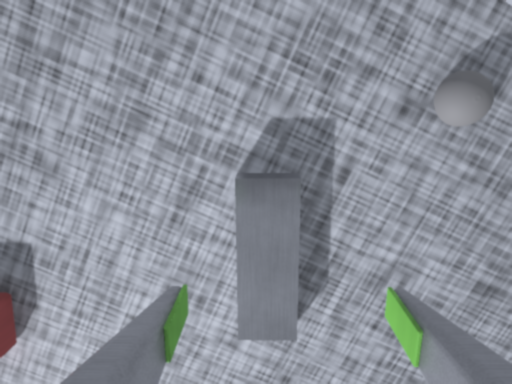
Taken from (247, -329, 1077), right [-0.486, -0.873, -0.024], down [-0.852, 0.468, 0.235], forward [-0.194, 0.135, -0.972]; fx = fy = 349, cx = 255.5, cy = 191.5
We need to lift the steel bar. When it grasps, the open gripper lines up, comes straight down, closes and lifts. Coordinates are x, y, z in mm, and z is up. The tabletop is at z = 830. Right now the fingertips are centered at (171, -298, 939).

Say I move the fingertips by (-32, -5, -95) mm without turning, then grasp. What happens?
A finger hits the steel bar on the way in.

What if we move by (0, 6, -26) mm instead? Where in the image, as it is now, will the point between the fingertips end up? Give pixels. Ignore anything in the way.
(273, 277)

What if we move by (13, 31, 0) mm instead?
(210, 306)

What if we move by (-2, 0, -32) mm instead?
(284, 271)

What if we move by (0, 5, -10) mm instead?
(276, 292)

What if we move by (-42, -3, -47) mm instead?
(319, 311)

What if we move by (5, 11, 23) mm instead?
(258, 333)

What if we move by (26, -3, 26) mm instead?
(264, 277)

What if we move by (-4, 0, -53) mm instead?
(283, 256)
